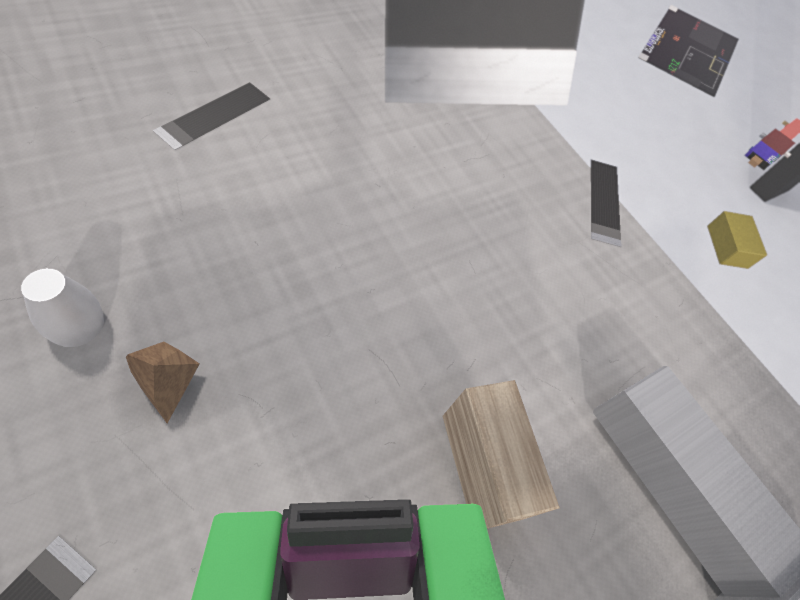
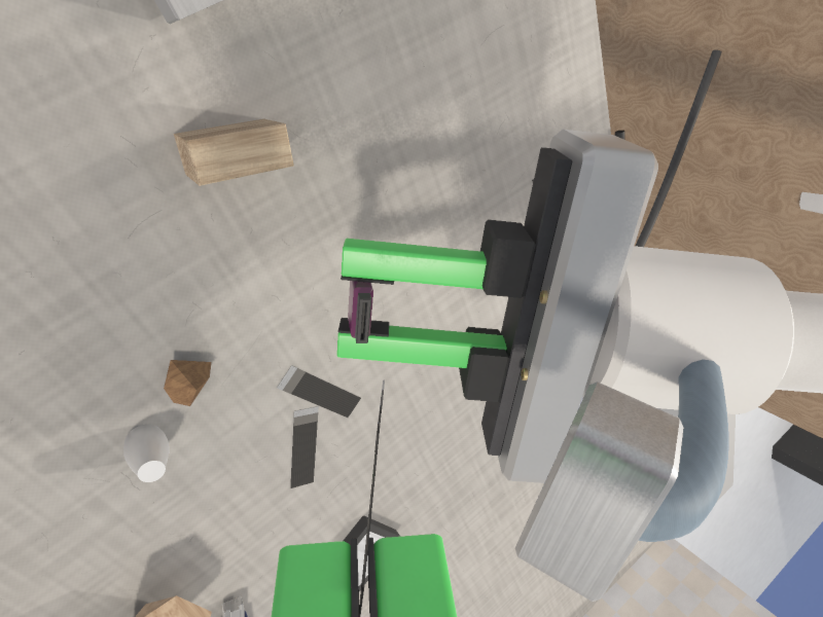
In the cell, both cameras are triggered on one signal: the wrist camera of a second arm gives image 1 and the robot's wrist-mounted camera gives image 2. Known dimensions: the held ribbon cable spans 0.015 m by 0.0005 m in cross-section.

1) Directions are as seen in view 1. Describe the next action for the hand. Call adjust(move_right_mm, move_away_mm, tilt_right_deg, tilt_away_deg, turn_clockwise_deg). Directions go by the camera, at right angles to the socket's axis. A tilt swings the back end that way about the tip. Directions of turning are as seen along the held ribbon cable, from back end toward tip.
adjust(-9.7, -3.7, 3, -11, -1)
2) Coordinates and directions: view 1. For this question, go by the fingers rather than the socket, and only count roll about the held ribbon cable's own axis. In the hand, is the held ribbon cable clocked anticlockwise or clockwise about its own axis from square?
Clockwise
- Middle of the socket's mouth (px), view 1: (350, 514)
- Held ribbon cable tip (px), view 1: (476, 103)
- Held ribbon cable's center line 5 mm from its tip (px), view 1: (482, 34)
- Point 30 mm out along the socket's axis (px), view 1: (351, 385)
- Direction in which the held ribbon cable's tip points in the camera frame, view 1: [-0.02, 0.88, 0.48]
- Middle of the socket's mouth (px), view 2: (363, 322)
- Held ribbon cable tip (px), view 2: (380, 403)
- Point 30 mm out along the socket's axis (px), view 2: (373, 367)
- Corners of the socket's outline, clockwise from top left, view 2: (363, 303), (366, 303), (363, 340), (360, 340)
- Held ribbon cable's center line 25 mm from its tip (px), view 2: (373, 476)
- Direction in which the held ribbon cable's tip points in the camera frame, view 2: [0.01, -0.47, 0.88]
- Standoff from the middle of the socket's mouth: 61.9 mm
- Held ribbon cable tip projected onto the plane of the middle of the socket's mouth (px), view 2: (358, 297)
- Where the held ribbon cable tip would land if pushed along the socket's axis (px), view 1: (414, 496)
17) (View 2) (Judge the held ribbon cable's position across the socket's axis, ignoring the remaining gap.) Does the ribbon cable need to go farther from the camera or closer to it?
Farther from the camera, by 10.4 mm.
